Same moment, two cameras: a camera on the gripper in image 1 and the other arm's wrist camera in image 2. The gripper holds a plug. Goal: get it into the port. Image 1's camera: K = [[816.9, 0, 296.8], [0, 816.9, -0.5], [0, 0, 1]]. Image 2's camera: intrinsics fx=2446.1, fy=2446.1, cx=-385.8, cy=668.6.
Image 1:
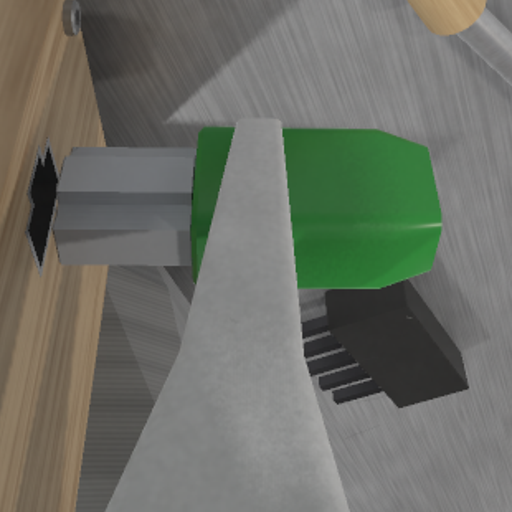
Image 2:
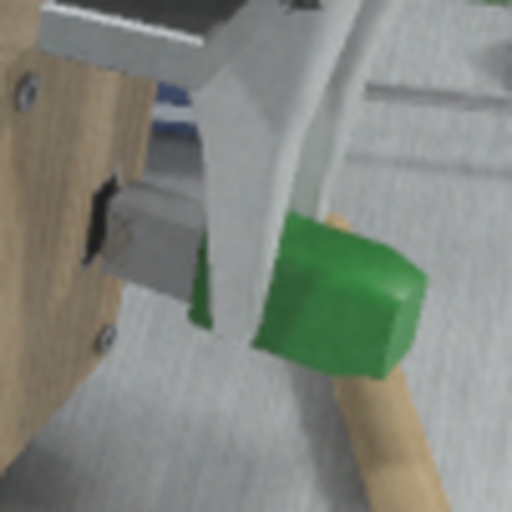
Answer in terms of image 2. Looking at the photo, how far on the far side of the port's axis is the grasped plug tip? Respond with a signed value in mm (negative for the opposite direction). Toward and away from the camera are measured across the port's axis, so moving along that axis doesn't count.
0.0
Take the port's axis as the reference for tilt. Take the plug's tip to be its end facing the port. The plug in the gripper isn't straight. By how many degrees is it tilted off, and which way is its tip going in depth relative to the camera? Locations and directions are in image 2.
4°, tip away from the camera
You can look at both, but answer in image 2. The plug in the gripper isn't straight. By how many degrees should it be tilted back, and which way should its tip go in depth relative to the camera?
4°, tip toward the camera
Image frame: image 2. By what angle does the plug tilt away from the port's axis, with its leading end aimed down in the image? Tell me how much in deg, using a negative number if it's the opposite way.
0
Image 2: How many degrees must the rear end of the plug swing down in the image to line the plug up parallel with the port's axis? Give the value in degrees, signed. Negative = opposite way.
0
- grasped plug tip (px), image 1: [65, 204]
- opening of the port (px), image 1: [44, 205]
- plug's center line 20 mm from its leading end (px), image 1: [239, 205]
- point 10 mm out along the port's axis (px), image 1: [131, 200]
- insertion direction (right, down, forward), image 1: [-1.00, 0.04, -0.05]
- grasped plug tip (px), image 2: [115, 224]
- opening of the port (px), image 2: [100, 219]
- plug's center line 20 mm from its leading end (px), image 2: [248, 271]
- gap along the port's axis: 2.4 mm
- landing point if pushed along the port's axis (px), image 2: [100, 219]
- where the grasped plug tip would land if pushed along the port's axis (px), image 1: [44, 205]
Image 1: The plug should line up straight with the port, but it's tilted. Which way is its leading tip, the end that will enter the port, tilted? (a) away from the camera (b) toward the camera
b
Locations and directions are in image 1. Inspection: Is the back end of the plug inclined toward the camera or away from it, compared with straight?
The back end is inclined 2° away from the camera.
